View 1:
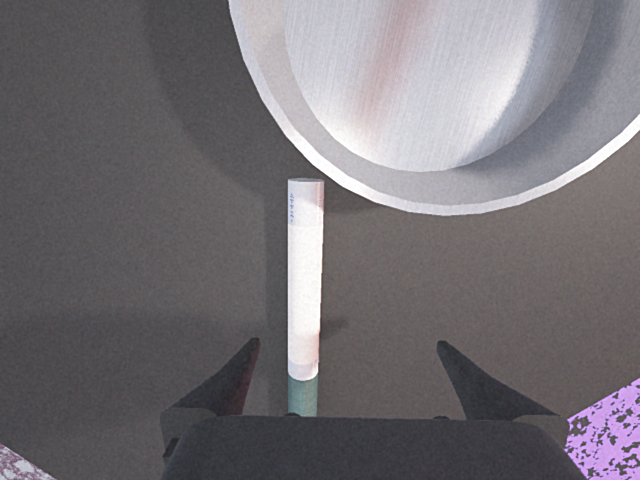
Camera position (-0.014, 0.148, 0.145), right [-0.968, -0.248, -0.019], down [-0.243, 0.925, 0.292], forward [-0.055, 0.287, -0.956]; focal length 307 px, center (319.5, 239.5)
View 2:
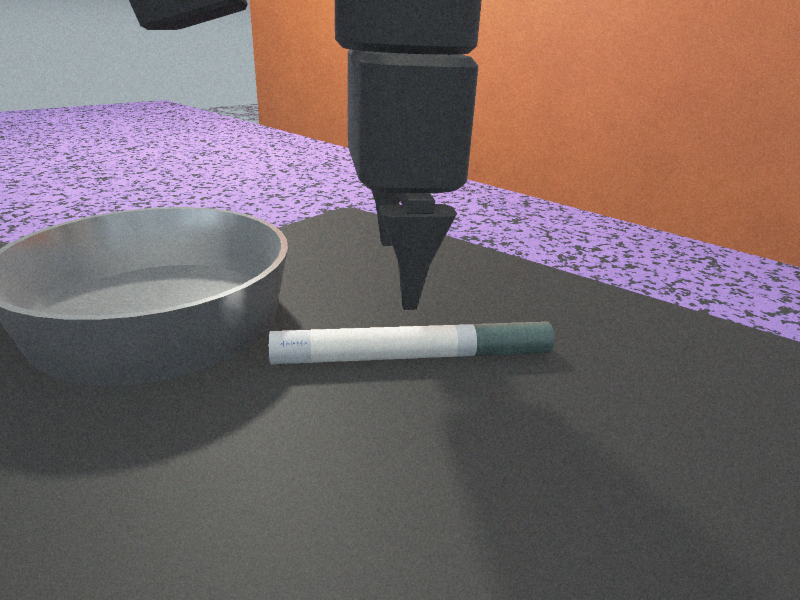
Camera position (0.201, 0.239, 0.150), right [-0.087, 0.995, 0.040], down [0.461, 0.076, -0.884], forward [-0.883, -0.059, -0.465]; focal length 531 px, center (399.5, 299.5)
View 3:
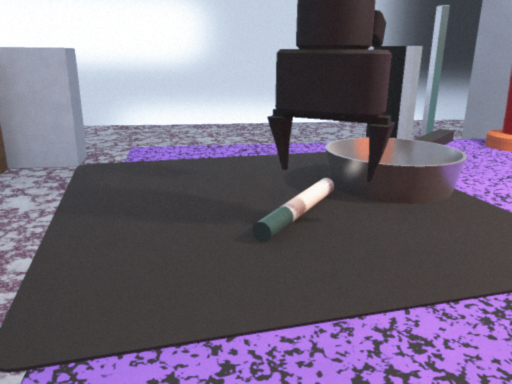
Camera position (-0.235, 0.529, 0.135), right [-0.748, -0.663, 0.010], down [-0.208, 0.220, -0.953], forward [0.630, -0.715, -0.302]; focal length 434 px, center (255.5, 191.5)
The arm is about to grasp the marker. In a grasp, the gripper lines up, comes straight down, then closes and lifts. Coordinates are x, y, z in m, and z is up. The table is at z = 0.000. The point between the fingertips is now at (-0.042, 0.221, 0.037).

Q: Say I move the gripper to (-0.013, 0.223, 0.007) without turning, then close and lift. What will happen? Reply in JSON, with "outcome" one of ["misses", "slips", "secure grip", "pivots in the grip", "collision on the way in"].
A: {"outcome": "secure grip"}

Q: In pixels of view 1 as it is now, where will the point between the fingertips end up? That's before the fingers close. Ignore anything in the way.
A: (287, 296)

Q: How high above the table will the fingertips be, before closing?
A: 0.007 m
